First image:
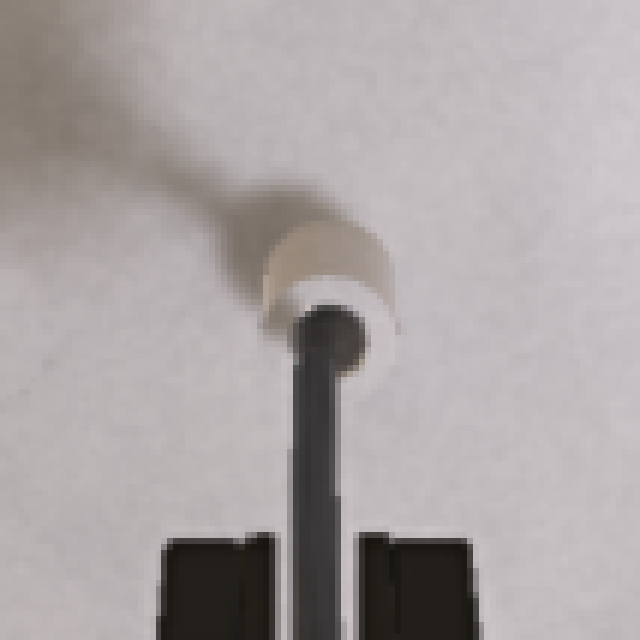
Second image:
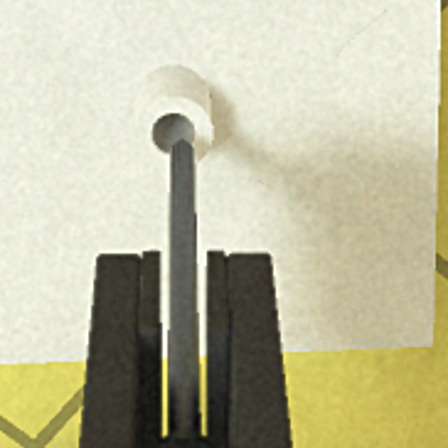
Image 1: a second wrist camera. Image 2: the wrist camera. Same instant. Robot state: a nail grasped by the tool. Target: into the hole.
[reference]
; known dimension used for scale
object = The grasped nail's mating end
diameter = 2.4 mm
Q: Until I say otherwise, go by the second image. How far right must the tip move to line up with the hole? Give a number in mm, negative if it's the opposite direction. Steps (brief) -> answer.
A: Tip at (182, 140), hole at (173, 134)
Gap along the axis ≈ 1.8 mm
Pushed straight in, it lands at (181, 134)
Its miss has a component of 8.0 px right
Scale that way ≈ 10.17 px/mm
Offset = 8.0 / 10.17 = 0.8 mm
Answer: -0.8
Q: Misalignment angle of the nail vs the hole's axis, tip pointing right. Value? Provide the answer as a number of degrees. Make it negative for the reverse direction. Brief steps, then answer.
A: Tip at (182, 140)
50 mm back along its center line: (183, 358)
If it were straight, that would be at (191, 357)
The difference has a component of 7.5 px left
At about 13.28 px/mm, that's 7.5 / 13.28 = 0.6 mm
Its rear end leans asin(0.6 / 50) = 1° that way, so its tip points right
Answer: 1
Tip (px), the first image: (314, 352)
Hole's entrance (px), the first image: (328, 342)
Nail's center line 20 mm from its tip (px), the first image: (315, 483)
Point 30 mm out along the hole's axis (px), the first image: (325, 545)
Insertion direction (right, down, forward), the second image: [0.02, -0.46, 0.89]
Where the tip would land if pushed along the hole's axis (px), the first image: (314, 341)
